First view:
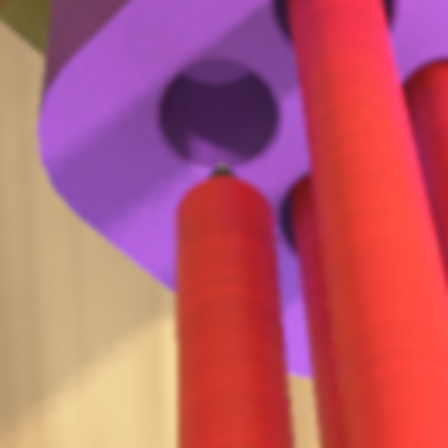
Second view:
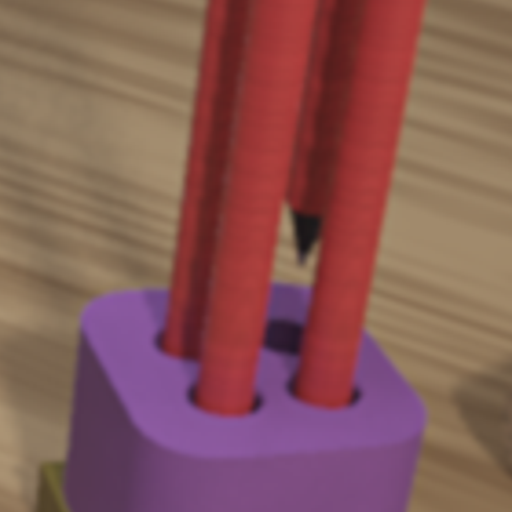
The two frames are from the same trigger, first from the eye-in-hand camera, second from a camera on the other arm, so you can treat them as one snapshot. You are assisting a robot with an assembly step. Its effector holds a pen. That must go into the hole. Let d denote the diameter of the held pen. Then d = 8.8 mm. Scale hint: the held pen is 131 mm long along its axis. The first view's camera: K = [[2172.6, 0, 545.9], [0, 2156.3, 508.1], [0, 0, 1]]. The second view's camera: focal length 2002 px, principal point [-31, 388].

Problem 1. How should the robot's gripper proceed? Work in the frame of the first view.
It's lined up and straight, so guide it straight in.
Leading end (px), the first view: [221, 167]
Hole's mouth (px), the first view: [218, 117]
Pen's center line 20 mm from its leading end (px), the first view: [226, 265]
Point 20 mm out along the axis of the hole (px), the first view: [223, 206]
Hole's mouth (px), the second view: [285, 335]
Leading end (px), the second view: [301, 266]
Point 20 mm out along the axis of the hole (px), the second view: [303, 226]
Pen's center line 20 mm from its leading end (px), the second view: [320, 152]
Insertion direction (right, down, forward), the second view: [-0.06, 0.85, 0.53]
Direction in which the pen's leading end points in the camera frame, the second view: [-0.06, 0.85, 0.53]
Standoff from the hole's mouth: 1.31 cm
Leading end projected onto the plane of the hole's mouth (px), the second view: [289, 336]
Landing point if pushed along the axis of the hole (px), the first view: [218, 110]
